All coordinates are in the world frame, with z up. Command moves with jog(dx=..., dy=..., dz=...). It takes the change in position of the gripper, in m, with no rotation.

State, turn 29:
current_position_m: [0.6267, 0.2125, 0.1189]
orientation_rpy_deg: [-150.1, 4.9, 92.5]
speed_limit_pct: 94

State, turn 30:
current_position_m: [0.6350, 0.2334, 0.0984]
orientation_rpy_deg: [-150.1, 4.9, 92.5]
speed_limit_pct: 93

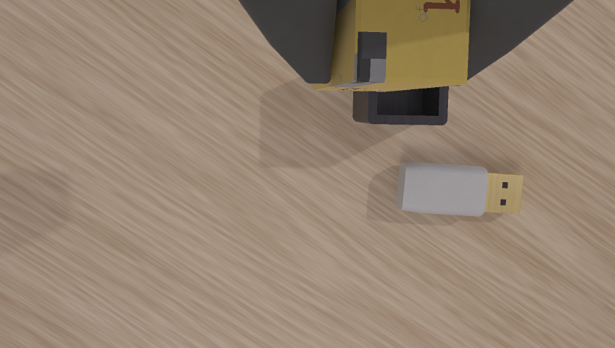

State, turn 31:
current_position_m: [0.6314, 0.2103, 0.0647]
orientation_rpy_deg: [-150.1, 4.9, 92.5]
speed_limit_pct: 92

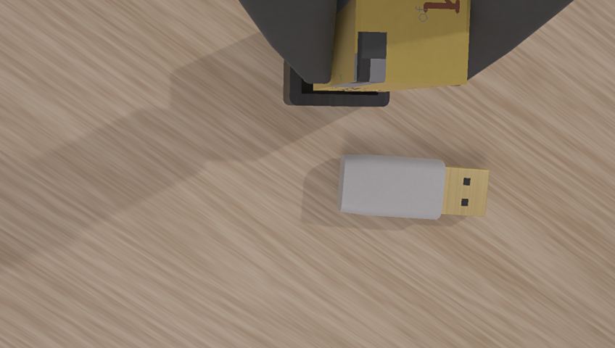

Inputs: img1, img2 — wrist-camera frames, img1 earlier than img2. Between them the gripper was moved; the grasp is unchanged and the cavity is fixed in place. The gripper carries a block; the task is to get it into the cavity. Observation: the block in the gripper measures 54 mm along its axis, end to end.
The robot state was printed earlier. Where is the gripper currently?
[0.6314, 0.2103, 0.0647]
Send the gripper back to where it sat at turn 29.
jog(dx=-0.0047, dy=0.0022, dz=0.0542)
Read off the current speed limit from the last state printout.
92%
